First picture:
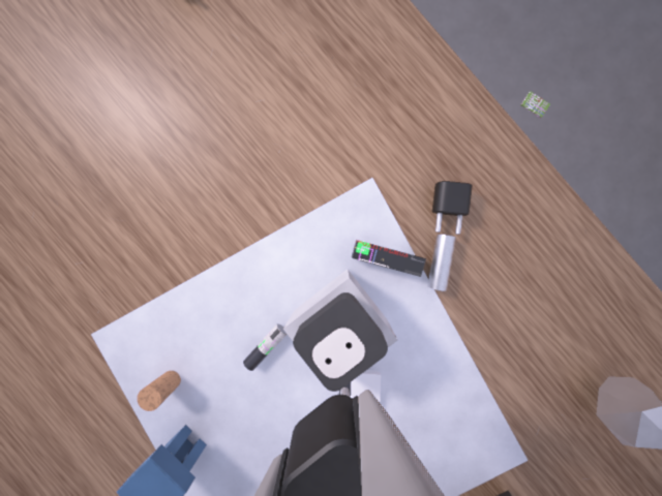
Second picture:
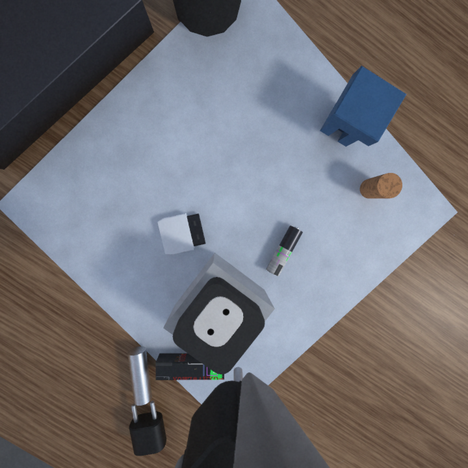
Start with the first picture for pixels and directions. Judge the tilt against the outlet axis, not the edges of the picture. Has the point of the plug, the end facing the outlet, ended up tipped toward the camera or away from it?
Away from it
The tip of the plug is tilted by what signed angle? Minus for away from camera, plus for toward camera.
-2°
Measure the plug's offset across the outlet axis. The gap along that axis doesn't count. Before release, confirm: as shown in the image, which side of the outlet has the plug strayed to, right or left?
Left
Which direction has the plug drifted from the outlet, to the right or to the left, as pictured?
It has drifted to the left.
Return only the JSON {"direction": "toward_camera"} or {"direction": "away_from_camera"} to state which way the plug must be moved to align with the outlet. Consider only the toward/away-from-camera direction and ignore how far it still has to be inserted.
{"direction": "away_from_camera"}
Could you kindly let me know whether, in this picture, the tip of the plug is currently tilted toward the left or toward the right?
The tip is tilted toward the left.
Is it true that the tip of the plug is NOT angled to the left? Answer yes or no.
no
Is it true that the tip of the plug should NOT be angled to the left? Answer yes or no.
yes
